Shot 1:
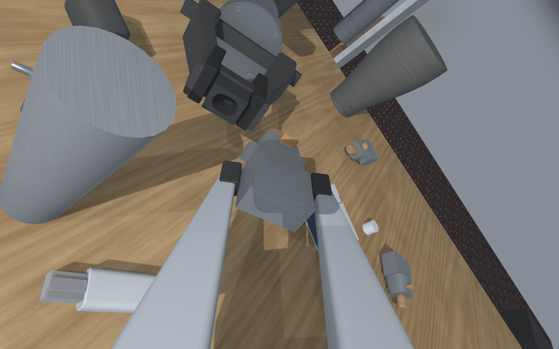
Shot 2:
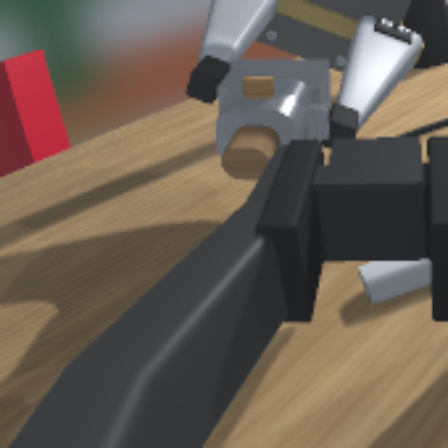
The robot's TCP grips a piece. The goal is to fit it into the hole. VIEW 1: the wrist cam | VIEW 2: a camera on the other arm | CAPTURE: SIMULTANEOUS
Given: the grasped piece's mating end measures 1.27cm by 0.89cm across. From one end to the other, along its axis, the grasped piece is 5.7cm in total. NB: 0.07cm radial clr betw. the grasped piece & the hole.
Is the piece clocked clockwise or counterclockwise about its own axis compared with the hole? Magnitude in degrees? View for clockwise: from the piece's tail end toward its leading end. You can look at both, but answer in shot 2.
counterclockwise, 3°
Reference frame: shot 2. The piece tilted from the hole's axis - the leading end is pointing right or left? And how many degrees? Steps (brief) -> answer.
Leading end at (245, 164)
50 mm back along its center line: (280, 90)
If it were straight, that would be at (284, 86)
The difference has a component of 2.7 px left
At about 3.2 px/mm, that's 2.7 / 3.2 = 0.8 mm
Its tail end leans asin(0.8 / 50) = 1° that way, so its leading end points right
=> right, 1°
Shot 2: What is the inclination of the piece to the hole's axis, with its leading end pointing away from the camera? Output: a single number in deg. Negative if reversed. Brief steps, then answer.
Leading end at (245, 164)
50 mm back along its center line: (280, 90)
If it were straight, that would be at (284, 86)
The difference has a component of 5.2 px farther from the camera
At about 2.94 px/mm, that's 5.2 / 2.94 = 1.8 mm
Its tail end leans asin(1.8 / 50) = 2° that way, so its leading end points closer to the camera
=> -2
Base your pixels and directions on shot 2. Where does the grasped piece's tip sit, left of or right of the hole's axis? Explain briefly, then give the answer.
Leading end at (245, 164), hole at (379, 168)
Gap along the axis ≈ 2.3 mm
Pushed straight in, it lands at (243, 169)
Its miss has a component of 130.3 px left
Scale that way ≈ 4.26 px/mm
Offset = 130.3 / 4.26 = 30.6 mm
=> left
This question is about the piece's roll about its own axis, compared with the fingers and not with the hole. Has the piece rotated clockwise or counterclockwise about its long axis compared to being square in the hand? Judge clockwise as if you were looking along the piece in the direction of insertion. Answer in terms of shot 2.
clockwise
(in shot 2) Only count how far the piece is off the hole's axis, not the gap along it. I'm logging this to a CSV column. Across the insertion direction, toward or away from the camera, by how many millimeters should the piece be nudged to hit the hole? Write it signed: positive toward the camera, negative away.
11.5
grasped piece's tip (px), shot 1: (276, 136)
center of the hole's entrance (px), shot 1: (224, 104)
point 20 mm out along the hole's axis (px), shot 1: (219, 122)
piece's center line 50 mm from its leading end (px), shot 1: (275, 198)
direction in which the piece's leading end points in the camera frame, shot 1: [0.00, -0.63, 0.78]
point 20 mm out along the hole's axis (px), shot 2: (383, 130)
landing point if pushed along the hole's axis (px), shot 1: (276, 134)
